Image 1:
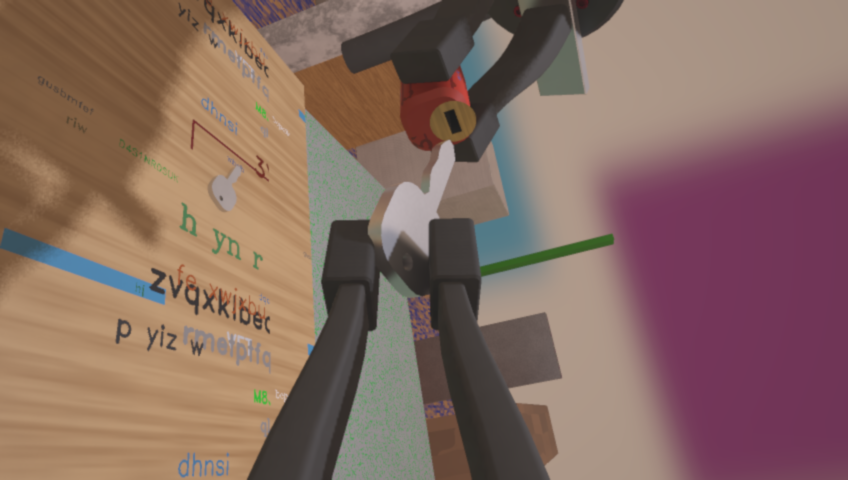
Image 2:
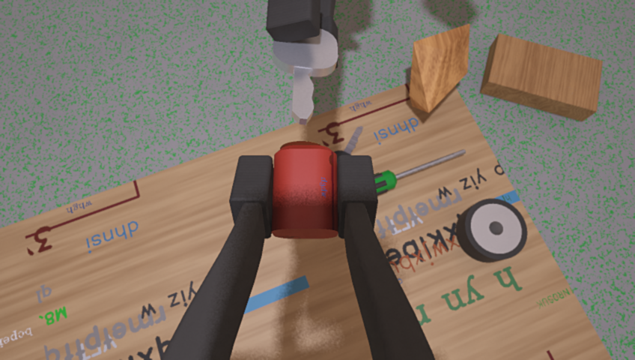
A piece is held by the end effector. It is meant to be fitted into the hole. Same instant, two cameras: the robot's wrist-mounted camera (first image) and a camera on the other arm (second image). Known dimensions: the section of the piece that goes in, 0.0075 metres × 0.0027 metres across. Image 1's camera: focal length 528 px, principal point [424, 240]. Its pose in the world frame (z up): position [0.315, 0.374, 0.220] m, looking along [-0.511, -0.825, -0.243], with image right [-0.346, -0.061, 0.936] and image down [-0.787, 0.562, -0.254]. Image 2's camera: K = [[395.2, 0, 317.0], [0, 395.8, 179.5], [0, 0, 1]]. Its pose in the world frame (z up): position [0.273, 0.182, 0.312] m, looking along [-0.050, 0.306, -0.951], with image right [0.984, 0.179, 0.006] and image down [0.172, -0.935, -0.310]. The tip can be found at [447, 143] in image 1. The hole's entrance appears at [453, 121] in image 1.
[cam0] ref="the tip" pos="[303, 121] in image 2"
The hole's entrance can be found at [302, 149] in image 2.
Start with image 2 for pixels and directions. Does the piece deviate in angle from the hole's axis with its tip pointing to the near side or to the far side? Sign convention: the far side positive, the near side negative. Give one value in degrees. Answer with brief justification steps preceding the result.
Tip at [303, 121]
30 mm back along its center line: [304, 60]
If it were straight, that would be at [303, 41]
The difference has a component of 15.9 px to the far side
At about 1.69 px/mm, that's 15.9 / 1.69 = 9.4 mm
Its tail end leans asin(9.4 / 30) = 18° that way, so its tip points to the near side
Answer: -18
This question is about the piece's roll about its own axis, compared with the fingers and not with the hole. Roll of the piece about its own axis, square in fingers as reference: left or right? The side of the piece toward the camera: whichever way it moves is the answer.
Right
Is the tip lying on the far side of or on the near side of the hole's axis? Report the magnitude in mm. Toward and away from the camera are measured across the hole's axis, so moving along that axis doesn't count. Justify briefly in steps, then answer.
Image 2: tip at [303, 121], hole at [302, 149]
Image 1: tip at [447, 143], hole at [453, 121]
Let g be the gap along the axis, d the offset away from image 2's camera, and s the offset to the right in image 2
s ≈ 0.2 mm
In image 2 it looks 8.8 mm out along the axis: 0.93 g - 0.36 d = 8.8
In image 1 it looks -2.4 mm across the axis (right is positive): -0.97 d - 0.24 s = -2.4
Solving: g = 10.4 mm, d = 2.4 mm
Answer: 2.4 mm to the far side
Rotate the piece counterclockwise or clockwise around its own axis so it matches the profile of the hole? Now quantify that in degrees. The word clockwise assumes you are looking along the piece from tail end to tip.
9 degrees clockwise
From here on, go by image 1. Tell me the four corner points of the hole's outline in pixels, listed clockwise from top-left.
[443, 112], [454, 108], [462, 131], [452, 134]
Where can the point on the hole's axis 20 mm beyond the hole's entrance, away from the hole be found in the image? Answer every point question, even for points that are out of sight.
[458, 161]
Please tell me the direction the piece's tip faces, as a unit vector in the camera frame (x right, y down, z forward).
[0.27, -0.74, 0.62]
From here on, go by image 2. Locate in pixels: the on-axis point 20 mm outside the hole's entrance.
[302, 91]
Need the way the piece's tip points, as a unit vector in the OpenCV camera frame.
[0.00, 0.82, -0.57]
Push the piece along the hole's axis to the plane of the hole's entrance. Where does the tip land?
[302, 152]
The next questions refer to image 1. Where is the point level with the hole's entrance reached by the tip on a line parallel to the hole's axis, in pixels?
[445, 124]
